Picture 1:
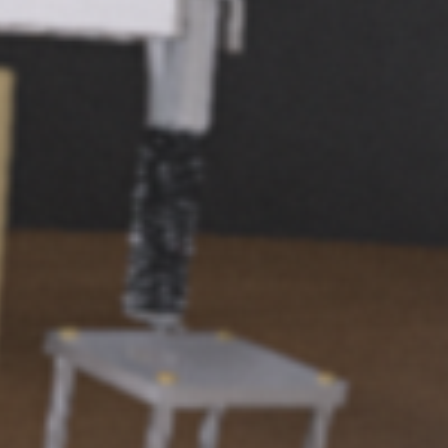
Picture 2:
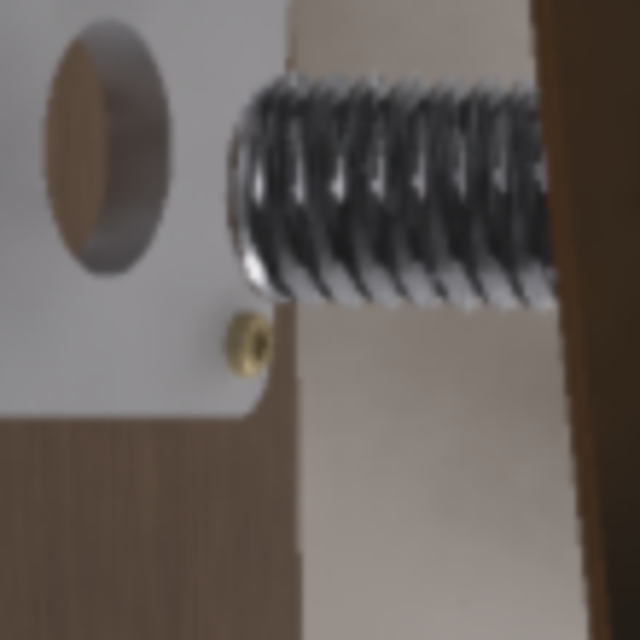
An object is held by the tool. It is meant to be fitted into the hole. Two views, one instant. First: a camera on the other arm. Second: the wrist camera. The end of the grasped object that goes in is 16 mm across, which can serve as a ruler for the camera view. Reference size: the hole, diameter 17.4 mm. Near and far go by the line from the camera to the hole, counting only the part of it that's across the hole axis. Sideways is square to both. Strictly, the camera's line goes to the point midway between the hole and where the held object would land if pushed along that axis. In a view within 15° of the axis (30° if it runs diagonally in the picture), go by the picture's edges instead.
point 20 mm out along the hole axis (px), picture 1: (165, 276)
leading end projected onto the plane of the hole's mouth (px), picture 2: (112, 185)
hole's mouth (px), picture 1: (153, 356)
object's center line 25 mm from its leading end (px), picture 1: (165, 211)
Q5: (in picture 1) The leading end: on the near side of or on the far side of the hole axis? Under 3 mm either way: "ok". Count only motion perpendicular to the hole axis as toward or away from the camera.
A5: ok
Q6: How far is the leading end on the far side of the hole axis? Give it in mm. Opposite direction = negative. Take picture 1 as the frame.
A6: -2
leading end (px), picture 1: (153, 314)
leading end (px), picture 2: (274, 188)
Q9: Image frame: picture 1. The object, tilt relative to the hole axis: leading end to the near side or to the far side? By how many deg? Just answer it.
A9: 0 degrees
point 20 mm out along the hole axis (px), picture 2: (415, 153)
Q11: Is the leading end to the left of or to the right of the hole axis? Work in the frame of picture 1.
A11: left
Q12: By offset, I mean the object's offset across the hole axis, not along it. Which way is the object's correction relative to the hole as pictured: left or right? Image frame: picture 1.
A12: Right
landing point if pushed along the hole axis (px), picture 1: (147, 357)
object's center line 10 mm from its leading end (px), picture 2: (425, 191)
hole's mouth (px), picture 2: (111, 148)
